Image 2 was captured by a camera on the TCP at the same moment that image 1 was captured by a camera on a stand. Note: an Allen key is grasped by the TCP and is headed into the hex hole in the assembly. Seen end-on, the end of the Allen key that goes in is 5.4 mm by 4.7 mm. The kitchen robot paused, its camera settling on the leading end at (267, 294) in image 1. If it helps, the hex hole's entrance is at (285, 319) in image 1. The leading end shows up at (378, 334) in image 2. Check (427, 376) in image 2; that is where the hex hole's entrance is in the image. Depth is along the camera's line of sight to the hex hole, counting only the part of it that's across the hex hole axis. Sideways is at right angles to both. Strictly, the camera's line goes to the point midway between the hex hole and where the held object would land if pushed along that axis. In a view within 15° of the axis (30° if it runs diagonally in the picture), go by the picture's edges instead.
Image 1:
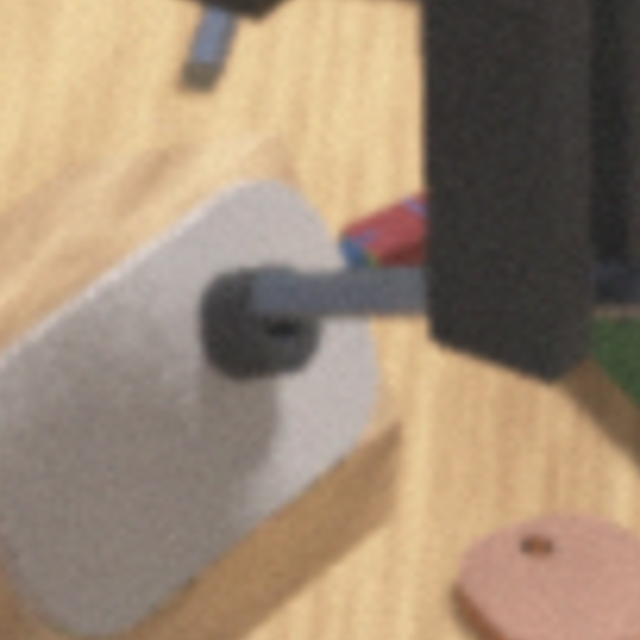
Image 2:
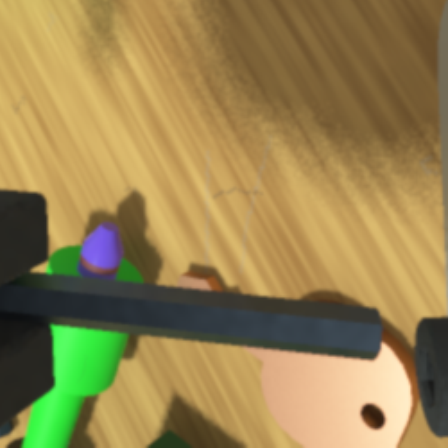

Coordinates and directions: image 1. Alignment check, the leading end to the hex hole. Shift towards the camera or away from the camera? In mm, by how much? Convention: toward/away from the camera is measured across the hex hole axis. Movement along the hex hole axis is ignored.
8.6 mm away
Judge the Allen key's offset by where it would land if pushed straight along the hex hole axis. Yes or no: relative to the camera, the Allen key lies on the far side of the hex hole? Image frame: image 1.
No
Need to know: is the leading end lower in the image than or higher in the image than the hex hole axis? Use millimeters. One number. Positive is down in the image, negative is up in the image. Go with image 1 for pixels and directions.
-2.9
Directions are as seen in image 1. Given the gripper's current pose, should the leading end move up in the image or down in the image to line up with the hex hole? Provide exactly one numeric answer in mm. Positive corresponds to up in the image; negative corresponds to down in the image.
-2.9
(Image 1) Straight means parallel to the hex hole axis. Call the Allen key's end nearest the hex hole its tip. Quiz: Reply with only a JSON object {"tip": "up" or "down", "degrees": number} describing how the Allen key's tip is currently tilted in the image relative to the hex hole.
{"tip": "up", "degrees": 5.0}
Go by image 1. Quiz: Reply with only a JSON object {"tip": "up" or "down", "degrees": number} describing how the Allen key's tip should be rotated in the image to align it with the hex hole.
{"tip": "down", "degrees": 5.0}
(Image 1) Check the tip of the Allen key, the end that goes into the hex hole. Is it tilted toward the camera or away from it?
Away from it
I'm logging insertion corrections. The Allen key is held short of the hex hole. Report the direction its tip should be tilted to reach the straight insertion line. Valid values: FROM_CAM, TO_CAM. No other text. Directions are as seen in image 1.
TO_CAM
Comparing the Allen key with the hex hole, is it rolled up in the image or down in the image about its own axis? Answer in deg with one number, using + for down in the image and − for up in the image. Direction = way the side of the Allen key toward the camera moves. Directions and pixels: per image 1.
10.6
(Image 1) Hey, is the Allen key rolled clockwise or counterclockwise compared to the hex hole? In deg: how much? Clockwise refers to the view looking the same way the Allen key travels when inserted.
10.6° counterclockwise
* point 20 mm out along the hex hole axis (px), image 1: (419, 300)
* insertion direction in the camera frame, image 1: [-0.74, 0.15, 0.65]
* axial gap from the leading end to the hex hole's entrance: 6.2 mm
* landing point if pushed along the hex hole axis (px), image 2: (438, 333)
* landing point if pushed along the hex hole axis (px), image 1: (226, 300)
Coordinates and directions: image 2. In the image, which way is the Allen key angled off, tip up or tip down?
Tip down
